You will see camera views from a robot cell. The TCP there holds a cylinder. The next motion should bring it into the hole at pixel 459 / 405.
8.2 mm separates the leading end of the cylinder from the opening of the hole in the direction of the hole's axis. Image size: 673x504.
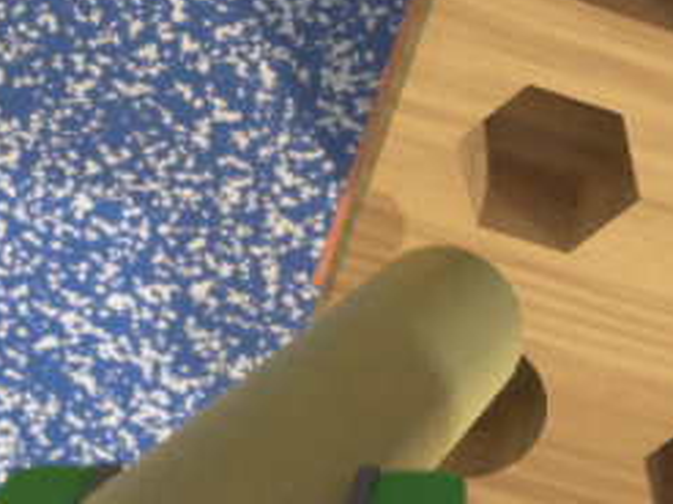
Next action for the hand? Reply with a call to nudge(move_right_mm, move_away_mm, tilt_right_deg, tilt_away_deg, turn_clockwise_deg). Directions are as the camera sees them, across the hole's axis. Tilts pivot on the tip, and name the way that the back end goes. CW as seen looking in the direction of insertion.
nudge(3.3, 13.1, 13, 13, 0)
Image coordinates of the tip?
[441, 328]
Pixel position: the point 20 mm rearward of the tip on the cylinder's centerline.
[351, 415]
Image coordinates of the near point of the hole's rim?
[479, 332]
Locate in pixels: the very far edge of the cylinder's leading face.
[416, 405]
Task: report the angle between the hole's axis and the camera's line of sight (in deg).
37°
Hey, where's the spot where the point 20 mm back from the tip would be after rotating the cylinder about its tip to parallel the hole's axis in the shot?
[396, 484]
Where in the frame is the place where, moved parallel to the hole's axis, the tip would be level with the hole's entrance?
[456, 275]
